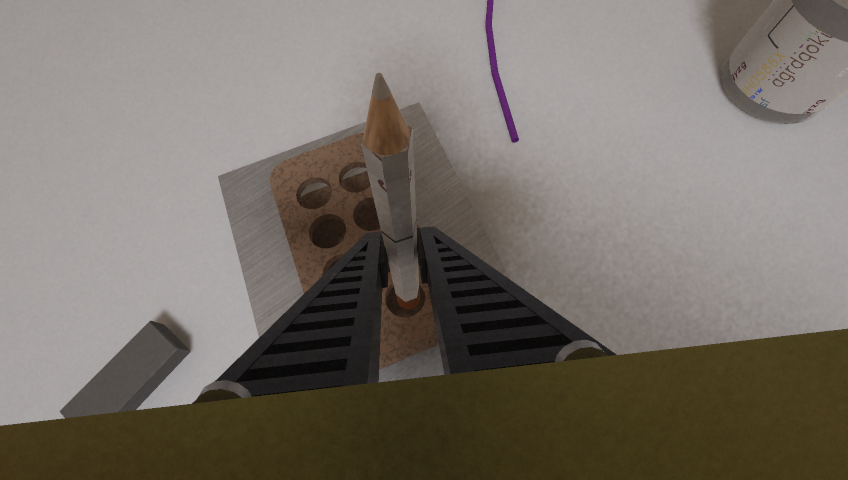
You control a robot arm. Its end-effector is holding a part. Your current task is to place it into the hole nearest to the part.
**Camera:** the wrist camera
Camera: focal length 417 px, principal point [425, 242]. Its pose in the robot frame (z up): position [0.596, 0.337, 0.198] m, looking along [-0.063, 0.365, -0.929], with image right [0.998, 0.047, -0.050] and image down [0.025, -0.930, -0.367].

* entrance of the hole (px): [405, 297]
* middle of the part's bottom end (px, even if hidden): [408, 298]
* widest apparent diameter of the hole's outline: 40 px
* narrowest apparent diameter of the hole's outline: 39 px
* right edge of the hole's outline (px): [425, 297]
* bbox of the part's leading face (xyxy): [399, 290, 417, 307]
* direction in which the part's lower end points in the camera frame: [0.00, 0.39, 0.92]
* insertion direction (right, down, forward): [0.05, 0.37, 0.93]
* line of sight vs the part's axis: 15 degrees
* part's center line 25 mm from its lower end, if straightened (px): [401, 278]
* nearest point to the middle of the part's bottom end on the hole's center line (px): [402, 291]
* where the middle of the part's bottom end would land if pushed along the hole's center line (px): [410, 304]

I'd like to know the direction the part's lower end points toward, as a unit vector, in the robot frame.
[-0.05, -0.03, -1.00]

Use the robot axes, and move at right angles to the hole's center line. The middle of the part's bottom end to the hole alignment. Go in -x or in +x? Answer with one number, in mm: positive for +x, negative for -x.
-2.2

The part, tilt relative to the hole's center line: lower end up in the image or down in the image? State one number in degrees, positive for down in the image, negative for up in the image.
1

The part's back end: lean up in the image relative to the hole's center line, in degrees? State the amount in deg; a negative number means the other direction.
1

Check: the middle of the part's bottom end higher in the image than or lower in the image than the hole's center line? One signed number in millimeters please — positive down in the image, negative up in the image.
2.7

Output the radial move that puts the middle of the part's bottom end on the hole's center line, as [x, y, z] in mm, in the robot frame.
[-2.2, 2.6, 0.0]

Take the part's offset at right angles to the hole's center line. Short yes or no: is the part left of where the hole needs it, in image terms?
No

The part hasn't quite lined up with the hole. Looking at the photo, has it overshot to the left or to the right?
It has overshot to the right.

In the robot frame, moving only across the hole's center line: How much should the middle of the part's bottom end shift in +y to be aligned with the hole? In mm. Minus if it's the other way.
2.6
